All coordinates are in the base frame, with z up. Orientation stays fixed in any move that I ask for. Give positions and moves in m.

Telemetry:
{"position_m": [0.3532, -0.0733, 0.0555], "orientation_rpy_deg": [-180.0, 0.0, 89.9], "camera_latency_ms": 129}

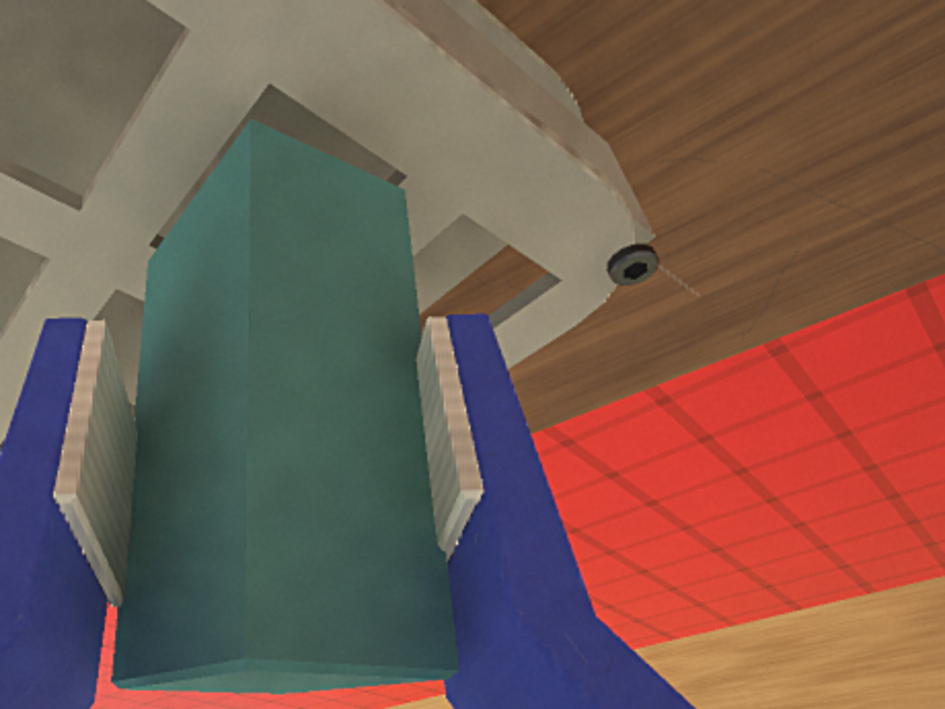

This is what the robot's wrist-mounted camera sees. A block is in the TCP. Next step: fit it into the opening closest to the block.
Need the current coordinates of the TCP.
[0.3532, -0.0733, 0.0555]
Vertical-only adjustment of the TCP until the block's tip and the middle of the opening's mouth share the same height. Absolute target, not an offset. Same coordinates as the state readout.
[0.3532, -0.0733, 0.0511]
